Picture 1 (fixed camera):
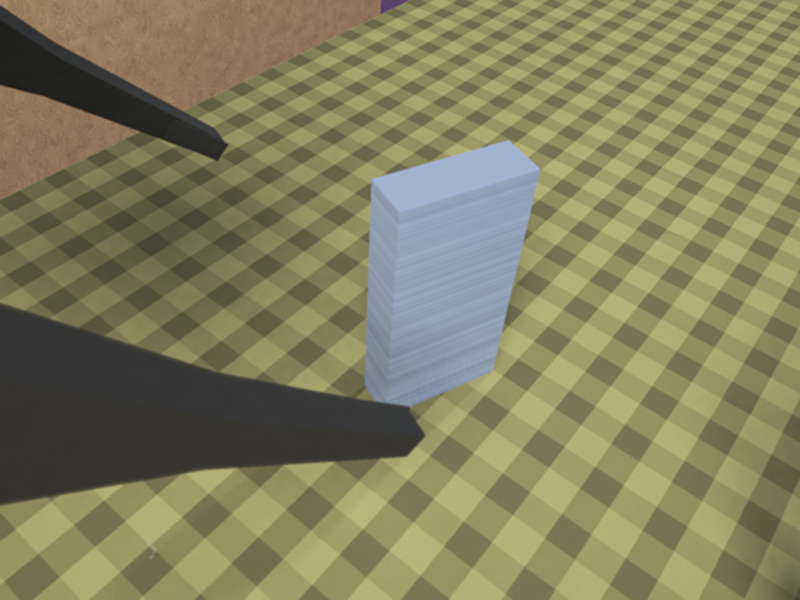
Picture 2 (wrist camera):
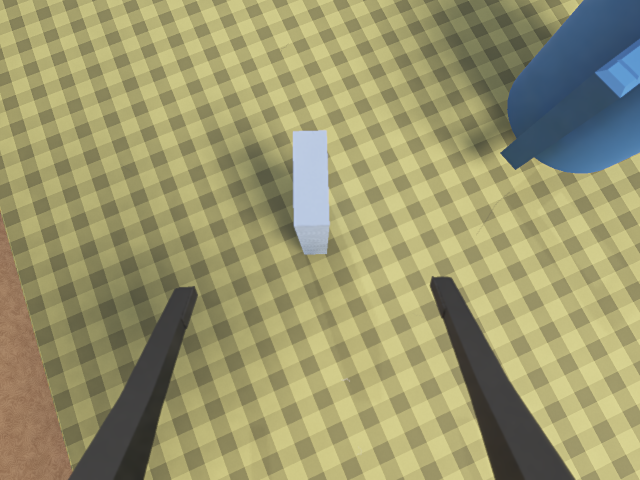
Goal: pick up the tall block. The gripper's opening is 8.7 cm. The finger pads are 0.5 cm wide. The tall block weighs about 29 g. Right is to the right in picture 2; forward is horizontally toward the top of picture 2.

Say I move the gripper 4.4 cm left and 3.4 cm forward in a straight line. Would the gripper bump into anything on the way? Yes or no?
Yes
